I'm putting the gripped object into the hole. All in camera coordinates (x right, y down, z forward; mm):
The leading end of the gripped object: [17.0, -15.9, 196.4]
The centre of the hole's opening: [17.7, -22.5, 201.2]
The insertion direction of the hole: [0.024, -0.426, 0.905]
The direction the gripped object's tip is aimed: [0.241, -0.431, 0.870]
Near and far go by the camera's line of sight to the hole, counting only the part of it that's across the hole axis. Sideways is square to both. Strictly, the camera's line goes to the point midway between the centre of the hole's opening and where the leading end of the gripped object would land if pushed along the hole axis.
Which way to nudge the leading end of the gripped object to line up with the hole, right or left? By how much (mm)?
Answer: 1.3 mm right

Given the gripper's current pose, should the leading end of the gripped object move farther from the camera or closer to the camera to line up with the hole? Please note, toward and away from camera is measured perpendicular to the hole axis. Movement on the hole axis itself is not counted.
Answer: closer

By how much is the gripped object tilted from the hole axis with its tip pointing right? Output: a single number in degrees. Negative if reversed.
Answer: 13
